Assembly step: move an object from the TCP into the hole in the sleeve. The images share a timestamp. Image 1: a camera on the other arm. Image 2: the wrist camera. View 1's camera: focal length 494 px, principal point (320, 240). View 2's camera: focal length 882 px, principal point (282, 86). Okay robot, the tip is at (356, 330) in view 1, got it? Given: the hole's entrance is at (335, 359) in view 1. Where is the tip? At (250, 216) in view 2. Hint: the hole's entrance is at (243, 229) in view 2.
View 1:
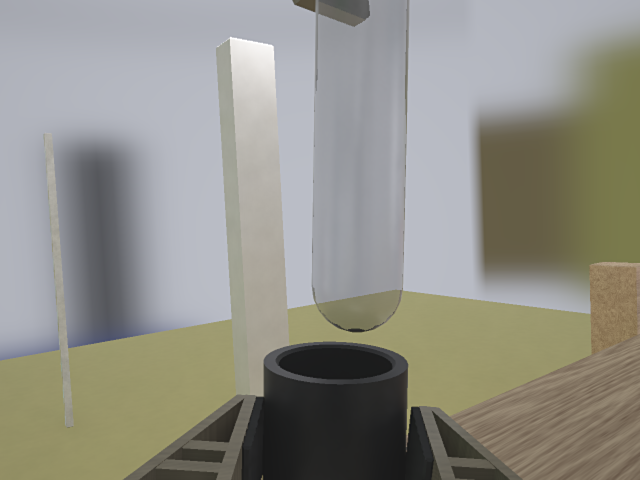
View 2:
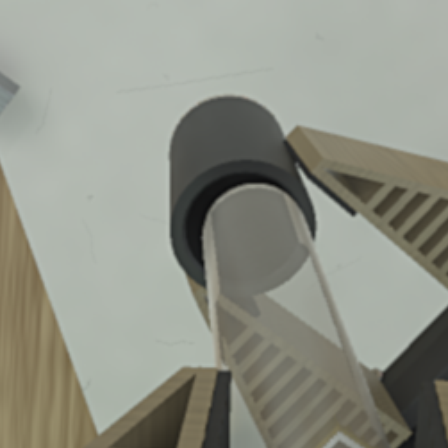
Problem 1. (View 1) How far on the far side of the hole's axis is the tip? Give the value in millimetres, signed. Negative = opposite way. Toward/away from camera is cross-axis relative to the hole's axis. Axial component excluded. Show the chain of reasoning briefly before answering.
View 1: tip at (356, 330), hole at (335, 359)
View 2: tip at (250, 216), hole at (243, 229)
Let g be the gap along the axis, d the offset away from view 1's camera, and s the offset to the right in view 1
s ≈ 3.8 mm
In view 1 it looks 5.6 mm out along the axis: 0.96 g + 0.28 d - 0.01 s = 5.6
In view 2 it looks -1.9 mm out along the axis: 0.41 g - 0.76 d - 0.51 s = -1.9
Solving: g = 5.1 mm, d = 2.7 mm
Answer: 2.7
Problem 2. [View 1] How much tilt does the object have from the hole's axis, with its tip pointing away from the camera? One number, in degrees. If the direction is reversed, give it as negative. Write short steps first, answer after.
Tip at (356, 330)
50 mm back along its center line: (361, 65)
If it were straight, that would be at (361, 65)
The difference has a component of 0.0 px further from the camera
At about 1.63 px/mm, that's 0.0 / 1.63 = 0.0 mm
Its back end leans asin(0.0 / 50) = 0° that way
Answer: 0
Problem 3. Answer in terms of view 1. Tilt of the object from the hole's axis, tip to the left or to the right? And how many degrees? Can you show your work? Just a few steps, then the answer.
Tip at (356, 330)
50 mm back along its center line: (361, 65)
If it were straight, that would be at (361, 65)
The difference has a component of 0.0 px to the right
At about 5.37 px/mm, that's 0.0 / 5.37 = 0.0 mm
Its back end leans asin(0.0 / 50) = 0° that way
Answer: 0°
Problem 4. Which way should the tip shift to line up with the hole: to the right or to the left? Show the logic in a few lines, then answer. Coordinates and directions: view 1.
Tip at (356, 330), hole at (335, 359)
Gap along the axis ≈ 5.0 mm
Pushed straight in, it lands at (355, 356)
Its miss has a component of 20.1 px to the right
Scale that way ≈ 5.28 px/mm
Offset = 20.1 / 5.28 = 3.8 mm
Answer: left
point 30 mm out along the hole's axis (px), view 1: (338, 199)
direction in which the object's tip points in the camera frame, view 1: [-0.01, 1.00, 0.05]
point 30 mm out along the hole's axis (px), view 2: (260, 311)
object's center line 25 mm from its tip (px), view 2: (266, 283)
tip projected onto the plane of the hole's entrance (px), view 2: (248, 205)
